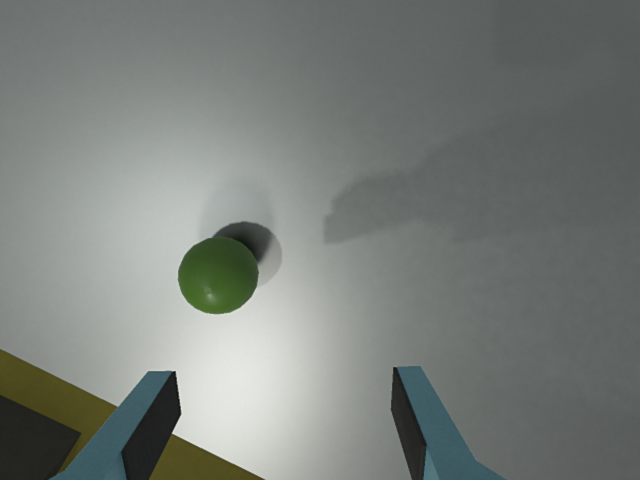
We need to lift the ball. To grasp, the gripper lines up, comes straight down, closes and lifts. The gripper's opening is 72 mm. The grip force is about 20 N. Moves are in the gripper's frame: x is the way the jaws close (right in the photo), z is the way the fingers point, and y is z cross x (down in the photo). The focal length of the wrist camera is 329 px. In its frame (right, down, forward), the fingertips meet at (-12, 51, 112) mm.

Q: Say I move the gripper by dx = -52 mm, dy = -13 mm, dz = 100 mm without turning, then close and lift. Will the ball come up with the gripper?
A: Yes.

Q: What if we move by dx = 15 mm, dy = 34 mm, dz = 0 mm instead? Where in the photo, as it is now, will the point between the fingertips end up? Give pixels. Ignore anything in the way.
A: (331, 468)

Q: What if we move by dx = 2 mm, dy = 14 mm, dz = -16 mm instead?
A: (288, 465)

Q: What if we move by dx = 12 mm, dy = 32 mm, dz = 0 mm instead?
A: (323, 465)
